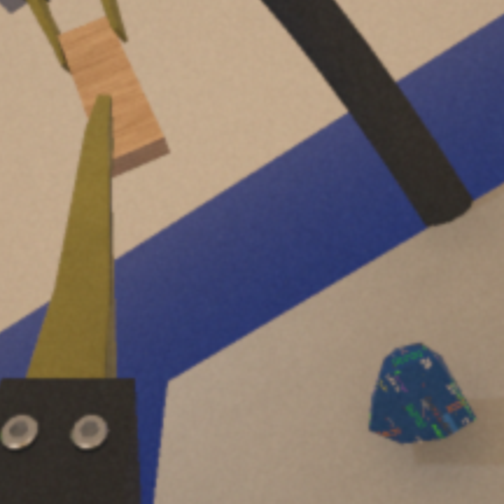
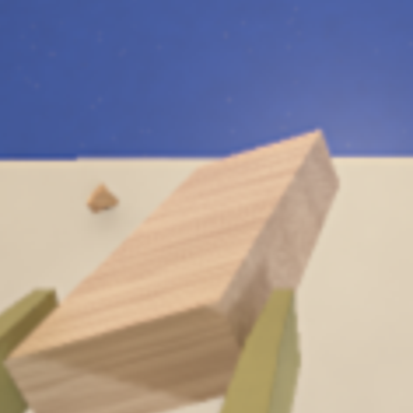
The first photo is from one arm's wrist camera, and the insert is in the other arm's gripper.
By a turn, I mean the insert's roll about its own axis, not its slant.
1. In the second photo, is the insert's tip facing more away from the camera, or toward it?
away
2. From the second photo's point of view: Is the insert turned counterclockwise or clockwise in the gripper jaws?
counterclockwise
